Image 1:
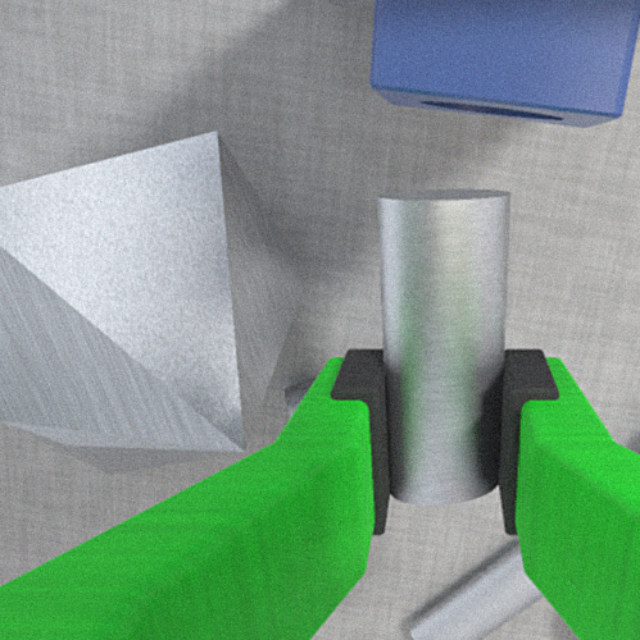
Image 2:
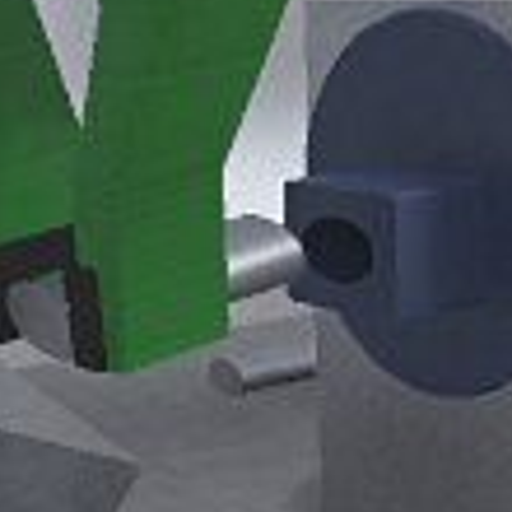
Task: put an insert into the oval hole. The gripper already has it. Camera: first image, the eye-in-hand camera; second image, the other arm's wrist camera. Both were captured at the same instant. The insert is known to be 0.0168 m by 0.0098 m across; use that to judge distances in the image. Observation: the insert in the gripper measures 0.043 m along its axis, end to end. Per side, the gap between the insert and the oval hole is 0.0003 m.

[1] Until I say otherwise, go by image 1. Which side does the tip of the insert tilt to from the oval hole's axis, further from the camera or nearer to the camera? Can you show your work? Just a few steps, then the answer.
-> Tip at (444, 194)
30 mm back along its center line: (445, 411)
If it were straight, that would be at (420, 417)
The difference has a component of 7.4 px further from the camera
At about 2.78 px/mm, that's 7.4 / 2.78 = 2.7 mm
Its rear end leans asin(2.7 / 30) = 5° that way, so its tip points nearer to the camera
So: nearer
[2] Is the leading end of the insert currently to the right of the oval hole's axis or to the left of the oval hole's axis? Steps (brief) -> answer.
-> Tip at (444, 194), oval hole at (491, 110)
Gap along the axis ≈ 10.2 mm
Pushed straight in, it lands at (454, 105)
Its miss has a component of 37.4 px to the left
Scale that way ≈ 8.44 px/mm
Offset = 37.4 / 8.44 = 4.4 mm
So: left
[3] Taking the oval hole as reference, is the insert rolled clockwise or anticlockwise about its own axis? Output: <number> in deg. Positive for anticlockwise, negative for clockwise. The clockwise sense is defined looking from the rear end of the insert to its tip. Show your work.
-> Across its tip, its midline runs from (377, 196) to (509, 192)
Matched to the oval hole, that would run from (377, 194) to (512, 194)
So it's rolled about 15° clockwise
So: -15
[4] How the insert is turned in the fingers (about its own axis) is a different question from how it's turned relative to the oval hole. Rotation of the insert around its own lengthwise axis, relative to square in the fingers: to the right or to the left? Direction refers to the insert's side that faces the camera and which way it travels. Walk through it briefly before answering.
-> Across its tip, its midline runs from (377, 196) to (509, 192)
Square in the fingers, that would run from (377, 194) to (512, 194)
So it's rolled about 13° to the right
So: right
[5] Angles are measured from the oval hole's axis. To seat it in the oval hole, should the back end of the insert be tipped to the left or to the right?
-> left
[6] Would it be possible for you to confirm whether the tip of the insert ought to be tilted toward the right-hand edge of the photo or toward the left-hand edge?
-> It ought to be tilted toward the right-hand edge.
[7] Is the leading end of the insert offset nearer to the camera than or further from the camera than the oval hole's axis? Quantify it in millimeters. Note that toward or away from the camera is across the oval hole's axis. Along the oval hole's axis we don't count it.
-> nearer, 1.2 mm
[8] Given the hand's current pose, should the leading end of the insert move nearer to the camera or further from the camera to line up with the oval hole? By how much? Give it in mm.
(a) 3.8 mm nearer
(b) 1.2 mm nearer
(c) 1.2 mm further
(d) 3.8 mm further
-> c
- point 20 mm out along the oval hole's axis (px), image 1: (470, 276)
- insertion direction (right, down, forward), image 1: [0.11, -0.94, -0.32]
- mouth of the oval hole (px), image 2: (336, 250)
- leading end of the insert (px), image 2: (267, 248)
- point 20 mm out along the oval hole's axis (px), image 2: (232, 268)
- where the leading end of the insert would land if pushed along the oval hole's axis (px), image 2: (318, 239)
